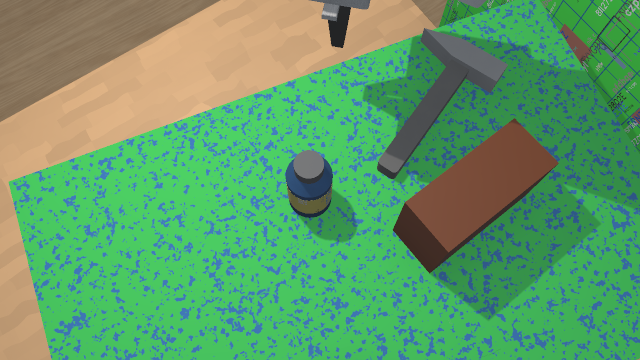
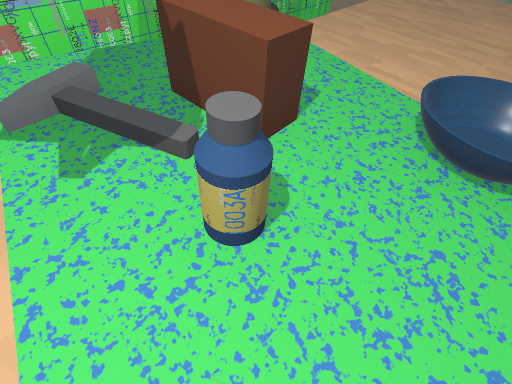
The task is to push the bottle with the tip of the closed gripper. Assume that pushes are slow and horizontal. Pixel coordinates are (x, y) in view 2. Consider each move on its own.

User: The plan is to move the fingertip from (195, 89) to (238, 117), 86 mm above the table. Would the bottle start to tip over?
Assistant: Yes

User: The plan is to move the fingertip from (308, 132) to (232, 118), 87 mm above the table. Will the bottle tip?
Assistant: Yes

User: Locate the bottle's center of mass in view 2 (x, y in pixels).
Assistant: (234, 180)
